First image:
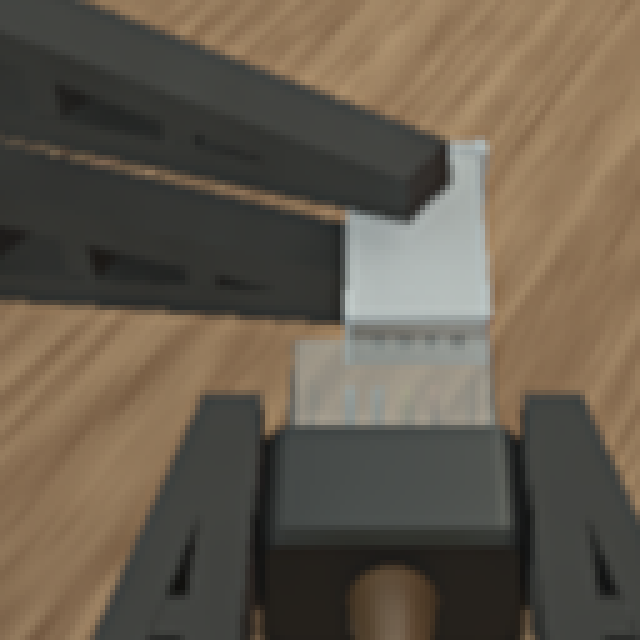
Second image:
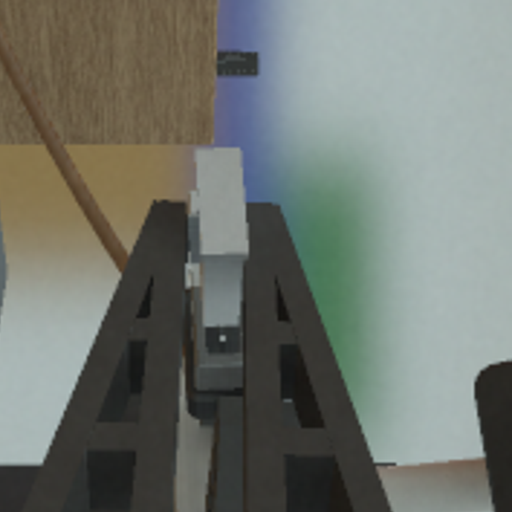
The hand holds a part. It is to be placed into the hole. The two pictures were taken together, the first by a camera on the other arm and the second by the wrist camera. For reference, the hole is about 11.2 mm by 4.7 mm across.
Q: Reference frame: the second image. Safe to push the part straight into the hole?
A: No. Shift the part 0.6 mm right and 1.9 mm to the near side. Then push it straight in.
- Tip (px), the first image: [418, 342]
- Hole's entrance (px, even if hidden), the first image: [392, 379]
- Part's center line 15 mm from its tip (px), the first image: [415, 239]
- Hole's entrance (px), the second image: [221, 313]
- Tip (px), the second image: [218, 286]
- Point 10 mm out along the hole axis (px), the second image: [222, 288]
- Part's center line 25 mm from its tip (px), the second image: [221, 208]
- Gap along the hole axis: 5.4 mm
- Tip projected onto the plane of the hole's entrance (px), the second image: [217, 299]
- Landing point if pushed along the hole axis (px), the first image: [419, 384]
